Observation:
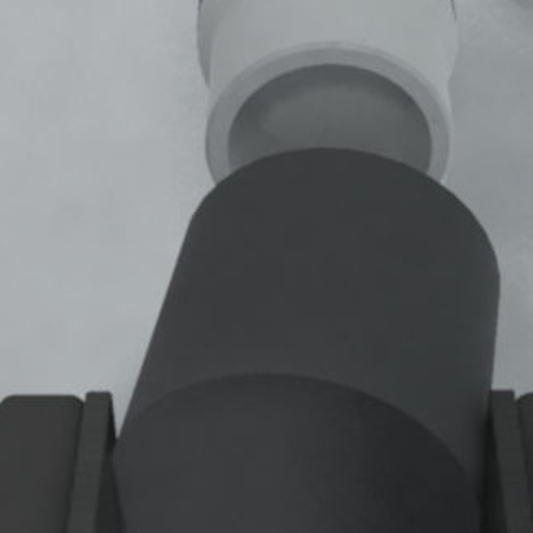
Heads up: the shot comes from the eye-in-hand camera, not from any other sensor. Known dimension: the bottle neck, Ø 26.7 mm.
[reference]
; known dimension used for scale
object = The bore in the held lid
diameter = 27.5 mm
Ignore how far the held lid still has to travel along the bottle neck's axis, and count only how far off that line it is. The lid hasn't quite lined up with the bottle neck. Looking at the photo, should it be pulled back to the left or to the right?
It should be pulled back to the left.
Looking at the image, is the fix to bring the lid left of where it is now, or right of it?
The fix is to bring it left.
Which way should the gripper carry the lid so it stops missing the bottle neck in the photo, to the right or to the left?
It should carry it to the left.
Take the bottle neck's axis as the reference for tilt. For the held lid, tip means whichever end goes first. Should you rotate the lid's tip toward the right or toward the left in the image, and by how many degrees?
Toward the left, 8.7°
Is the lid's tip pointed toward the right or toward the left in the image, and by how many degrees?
Toward the right, 8.7°
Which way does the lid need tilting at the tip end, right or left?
Left
